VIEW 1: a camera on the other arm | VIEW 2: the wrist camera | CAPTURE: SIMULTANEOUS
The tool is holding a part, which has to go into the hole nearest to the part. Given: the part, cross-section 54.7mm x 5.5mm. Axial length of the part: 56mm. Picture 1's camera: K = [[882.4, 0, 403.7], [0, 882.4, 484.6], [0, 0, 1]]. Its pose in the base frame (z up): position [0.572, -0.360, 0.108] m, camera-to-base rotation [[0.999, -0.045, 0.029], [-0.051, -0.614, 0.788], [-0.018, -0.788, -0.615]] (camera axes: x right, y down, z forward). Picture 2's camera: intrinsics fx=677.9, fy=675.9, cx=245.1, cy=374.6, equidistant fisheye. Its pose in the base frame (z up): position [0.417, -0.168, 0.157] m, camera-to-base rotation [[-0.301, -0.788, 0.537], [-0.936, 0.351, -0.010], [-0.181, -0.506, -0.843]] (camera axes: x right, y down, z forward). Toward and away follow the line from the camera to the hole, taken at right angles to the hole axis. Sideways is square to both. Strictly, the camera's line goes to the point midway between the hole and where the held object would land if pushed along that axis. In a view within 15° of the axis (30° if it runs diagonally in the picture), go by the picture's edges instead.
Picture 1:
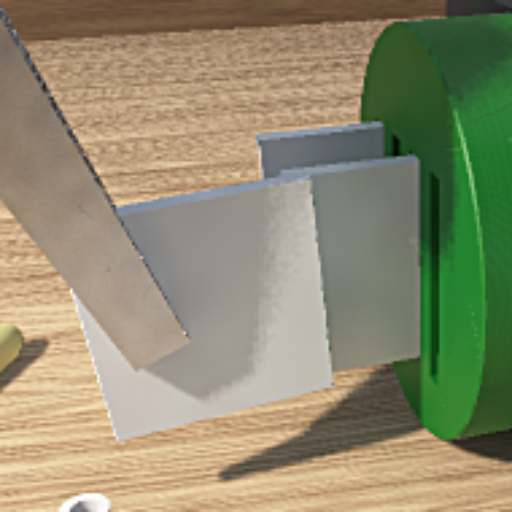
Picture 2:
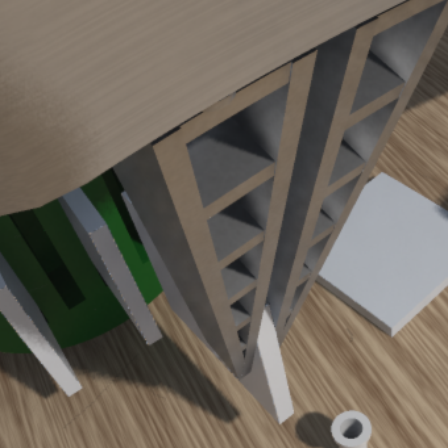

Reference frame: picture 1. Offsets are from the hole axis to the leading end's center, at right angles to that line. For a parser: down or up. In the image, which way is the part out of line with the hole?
up
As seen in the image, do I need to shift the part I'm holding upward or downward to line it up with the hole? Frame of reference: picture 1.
downward
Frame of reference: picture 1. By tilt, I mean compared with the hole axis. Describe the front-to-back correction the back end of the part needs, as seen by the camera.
Leaning away from the camera
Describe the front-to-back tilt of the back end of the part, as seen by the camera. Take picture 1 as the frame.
Leaning toward the camera
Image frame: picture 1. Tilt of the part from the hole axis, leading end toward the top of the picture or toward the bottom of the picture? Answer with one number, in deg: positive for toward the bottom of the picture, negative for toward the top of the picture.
-4
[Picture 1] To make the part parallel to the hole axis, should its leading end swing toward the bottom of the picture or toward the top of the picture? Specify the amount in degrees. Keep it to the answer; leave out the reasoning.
down, 4°
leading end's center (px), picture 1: [319, 286]
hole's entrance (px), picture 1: [434, 286]
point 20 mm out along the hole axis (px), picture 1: [358, 298]
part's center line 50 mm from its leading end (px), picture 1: [114, 332]
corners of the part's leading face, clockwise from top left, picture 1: [303, 172], [311, 179], [334, 386], [327, 376]
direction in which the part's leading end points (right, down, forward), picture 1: [0.92, -0.27, 0.28]
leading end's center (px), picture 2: [155, 251]
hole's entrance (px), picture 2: [127, 205]
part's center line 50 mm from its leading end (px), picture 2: [259, 356]
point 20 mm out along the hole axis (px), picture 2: [153, 237]
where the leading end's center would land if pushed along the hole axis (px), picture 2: [116, 202]
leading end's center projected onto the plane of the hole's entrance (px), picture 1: [430, 269]
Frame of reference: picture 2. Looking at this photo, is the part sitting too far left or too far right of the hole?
It's sitting too far left.
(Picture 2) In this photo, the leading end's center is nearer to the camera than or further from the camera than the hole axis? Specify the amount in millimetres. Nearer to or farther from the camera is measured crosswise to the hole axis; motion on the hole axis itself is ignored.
nearer, 3.8 mm
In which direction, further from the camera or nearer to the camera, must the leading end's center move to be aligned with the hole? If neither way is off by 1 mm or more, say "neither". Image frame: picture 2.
further
